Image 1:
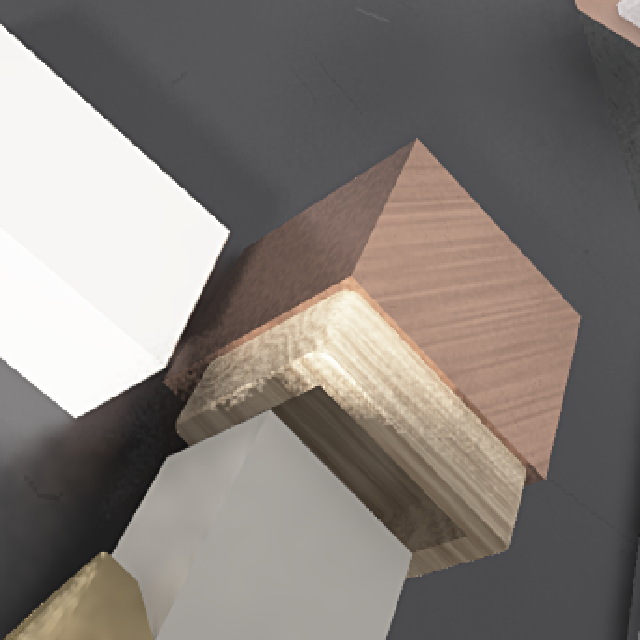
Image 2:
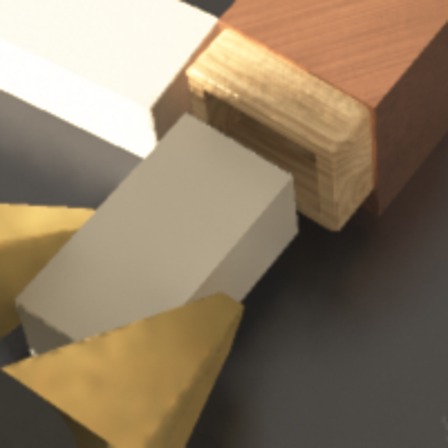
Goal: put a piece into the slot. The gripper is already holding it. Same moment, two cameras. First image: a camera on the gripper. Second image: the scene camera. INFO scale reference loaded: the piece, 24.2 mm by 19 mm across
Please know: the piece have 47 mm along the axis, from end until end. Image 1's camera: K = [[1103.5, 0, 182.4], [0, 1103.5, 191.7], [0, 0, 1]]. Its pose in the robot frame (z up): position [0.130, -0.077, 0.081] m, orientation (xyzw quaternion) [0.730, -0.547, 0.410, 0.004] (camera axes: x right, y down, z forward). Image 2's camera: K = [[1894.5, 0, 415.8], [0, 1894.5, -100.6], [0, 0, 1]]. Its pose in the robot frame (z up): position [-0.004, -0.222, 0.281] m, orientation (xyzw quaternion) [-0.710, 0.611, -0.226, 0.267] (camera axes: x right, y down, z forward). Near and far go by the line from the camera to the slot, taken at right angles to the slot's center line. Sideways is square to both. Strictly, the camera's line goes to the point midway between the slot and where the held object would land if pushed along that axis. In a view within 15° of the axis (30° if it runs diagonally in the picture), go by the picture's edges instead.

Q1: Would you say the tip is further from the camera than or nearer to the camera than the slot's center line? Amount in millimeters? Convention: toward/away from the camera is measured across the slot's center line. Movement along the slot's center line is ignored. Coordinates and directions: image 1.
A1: further, 2 mm
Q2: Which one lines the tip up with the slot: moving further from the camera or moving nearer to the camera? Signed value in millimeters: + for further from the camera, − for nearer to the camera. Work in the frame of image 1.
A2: -2
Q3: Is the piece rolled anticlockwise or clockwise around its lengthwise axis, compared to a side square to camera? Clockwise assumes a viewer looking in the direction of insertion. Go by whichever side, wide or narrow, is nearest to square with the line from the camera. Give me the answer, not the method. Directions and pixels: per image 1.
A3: clockwise
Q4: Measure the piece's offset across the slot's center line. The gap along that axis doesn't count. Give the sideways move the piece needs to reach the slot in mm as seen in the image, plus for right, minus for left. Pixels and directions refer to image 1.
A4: +4 mm
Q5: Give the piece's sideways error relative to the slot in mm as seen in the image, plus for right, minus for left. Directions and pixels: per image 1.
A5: -4 mm
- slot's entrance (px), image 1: (333, 485)
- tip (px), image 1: (286, 501)
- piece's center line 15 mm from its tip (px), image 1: (240, 606)
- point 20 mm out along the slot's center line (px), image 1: (275, 627)
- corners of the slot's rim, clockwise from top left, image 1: (207, 438), (319, 384), (468, 536), (345, 573)
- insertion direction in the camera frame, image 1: [0.40, -0.55, 0.73]
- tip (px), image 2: (243, 171)
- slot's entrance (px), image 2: (262, 152)
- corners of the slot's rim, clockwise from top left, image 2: (203, 88), (316, 154), (320, 214), (212, 150)
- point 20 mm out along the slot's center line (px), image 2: (193, 231)
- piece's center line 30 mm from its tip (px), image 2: (138, 292)
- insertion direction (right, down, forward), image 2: [0.56, -0.63, 0.54]
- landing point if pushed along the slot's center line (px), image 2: (254, 159)
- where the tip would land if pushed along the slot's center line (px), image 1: (295, 481)
